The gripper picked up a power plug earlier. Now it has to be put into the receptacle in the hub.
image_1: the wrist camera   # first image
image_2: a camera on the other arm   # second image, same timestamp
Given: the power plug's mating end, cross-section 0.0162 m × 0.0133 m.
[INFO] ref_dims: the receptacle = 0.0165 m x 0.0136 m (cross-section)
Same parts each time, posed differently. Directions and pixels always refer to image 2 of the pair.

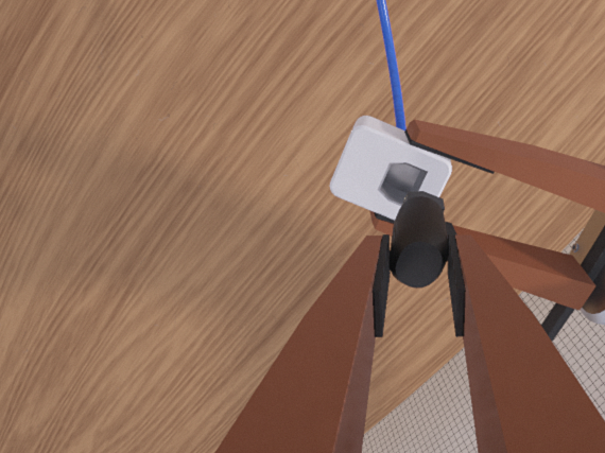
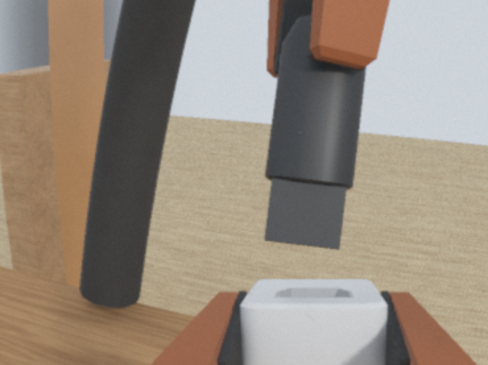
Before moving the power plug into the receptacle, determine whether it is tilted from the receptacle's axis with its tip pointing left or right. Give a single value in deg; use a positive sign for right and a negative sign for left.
-7
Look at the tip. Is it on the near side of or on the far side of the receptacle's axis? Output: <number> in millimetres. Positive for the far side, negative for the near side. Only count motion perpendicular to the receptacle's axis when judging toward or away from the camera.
-8.8
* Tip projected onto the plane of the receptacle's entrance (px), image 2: (301, 298)
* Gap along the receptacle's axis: 12.3 mm

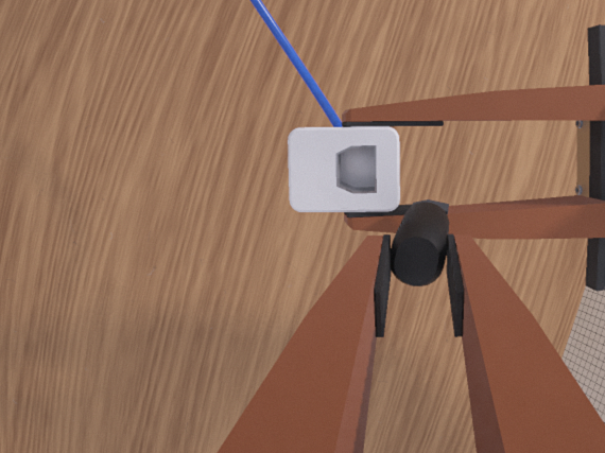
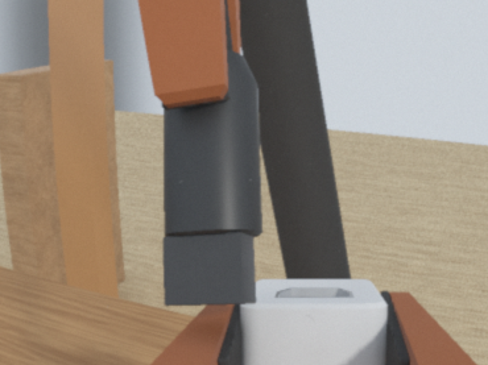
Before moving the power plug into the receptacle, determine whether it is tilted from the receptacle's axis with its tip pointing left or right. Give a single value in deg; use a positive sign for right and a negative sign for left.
2
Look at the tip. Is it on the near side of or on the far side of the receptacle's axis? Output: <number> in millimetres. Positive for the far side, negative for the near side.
-25.1
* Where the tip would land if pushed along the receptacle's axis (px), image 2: (215, 312)
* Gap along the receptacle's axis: 1.5 mm

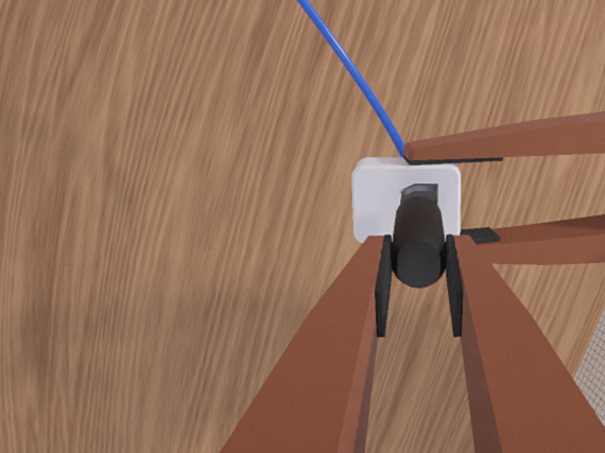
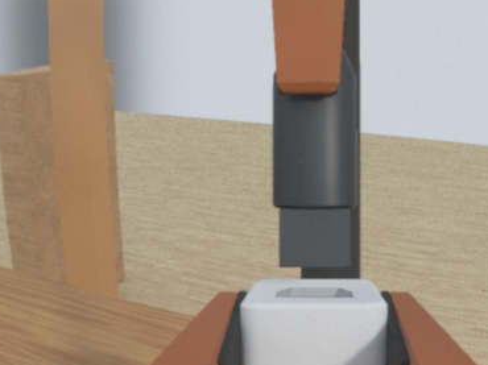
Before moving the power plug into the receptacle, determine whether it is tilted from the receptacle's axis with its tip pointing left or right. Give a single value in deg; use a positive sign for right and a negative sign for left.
0
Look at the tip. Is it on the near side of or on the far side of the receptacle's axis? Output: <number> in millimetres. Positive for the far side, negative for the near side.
0.0
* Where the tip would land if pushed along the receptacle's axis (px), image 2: (314, 292)
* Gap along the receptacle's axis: 6.8 mm

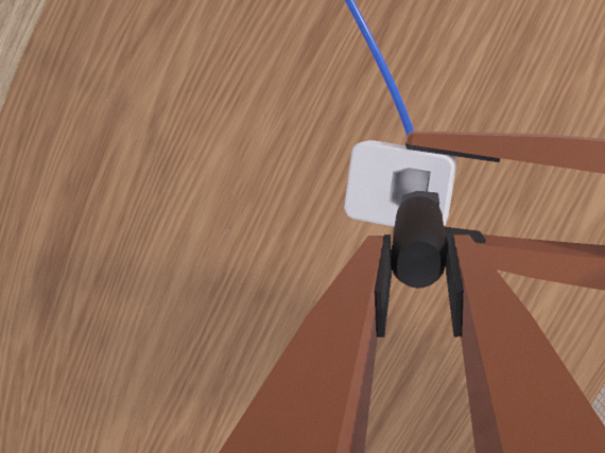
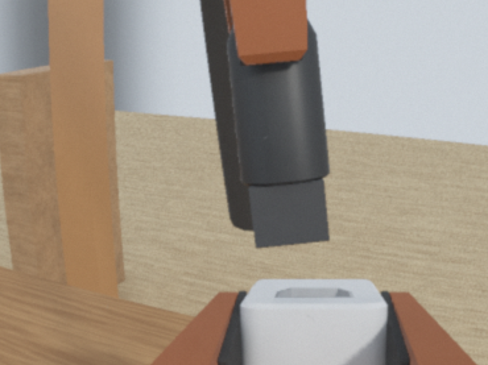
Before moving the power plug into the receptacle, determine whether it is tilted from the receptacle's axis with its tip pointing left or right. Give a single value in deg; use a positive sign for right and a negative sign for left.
6
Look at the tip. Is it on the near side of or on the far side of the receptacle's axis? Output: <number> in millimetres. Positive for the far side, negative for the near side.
-6.6
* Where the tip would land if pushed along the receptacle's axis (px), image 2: (292, 297)
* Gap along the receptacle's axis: 13.5 mm
